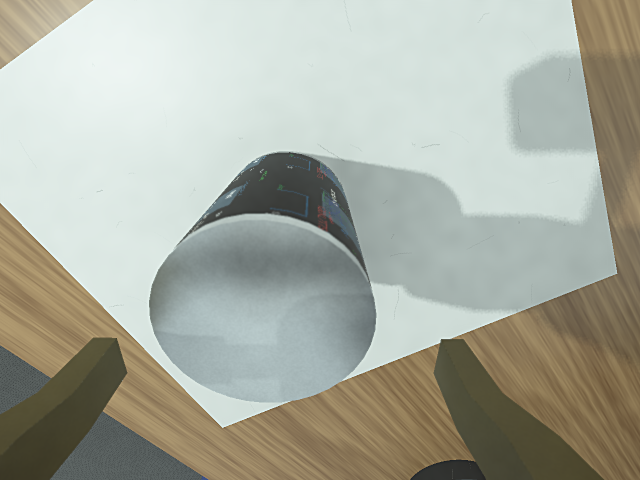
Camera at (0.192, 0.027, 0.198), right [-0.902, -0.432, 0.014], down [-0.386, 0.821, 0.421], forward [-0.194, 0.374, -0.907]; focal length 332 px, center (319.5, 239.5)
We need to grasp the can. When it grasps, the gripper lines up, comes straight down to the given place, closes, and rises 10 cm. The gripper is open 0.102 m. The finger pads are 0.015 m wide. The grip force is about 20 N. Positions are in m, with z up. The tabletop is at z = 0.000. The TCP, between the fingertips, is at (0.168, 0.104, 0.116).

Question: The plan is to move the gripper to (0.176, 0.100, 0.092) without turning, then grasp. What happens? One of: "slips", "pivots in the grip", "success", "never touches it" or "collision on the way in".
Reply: success
